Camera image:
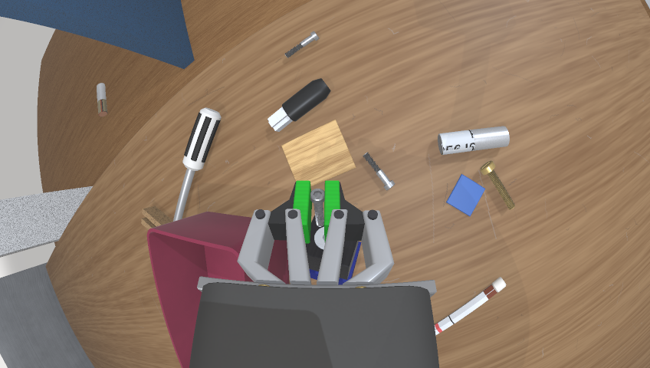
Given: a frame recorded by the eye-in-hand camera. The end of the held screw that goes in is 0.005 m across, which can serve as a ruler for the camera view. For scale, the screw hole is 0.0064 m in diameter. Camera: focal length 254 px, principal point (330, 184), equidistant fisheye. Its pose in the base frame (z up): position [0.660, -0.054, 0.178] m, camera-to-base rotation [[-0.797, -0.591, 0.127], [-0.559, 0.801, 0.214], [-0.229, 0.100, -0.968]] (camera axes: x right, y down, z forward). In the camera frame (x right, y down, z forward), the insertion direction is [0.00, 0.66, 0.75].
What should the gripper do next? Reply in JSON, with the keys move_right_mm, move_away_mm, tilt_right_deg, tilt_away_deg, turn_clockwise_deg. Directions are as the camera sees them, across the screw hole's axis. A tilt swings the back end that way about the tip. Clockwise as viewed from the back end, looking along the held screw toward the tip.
{"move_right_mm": 4.4, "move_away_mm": -1.5, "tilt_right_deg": 1, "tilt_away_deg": 2, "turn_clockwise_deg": 0}
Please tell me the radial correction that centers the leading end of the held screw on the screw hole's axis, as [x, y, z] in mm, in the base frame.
[-4.2, -1.9, -0.1]
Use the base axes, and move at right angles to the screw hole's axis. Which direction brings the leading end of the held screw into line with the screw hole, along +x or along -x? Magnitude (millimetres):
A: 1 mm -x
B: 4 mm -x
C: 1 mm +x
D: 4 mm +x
B
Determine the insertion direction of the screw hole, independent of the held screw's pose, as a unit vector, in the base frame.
[-0.30, 0.69, -0.66]
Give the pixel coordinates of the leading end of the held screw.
(320, 223)
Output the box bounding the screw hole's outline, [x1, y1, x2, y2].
[322, 232, 332, 241]
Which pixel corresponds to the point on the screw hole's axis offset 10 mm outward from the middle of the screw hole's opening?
(327, 229)
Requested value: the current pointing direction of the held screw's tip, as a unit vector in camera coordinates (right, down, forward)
[0.01, 0.63, 0.77]
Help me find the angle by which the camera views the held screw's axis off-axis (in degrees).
31
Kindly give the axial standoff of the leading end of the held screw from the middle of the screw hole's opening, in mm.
14
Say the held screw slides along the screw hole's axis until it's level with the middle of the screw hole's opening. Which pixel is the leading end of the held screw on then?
(320, 235)
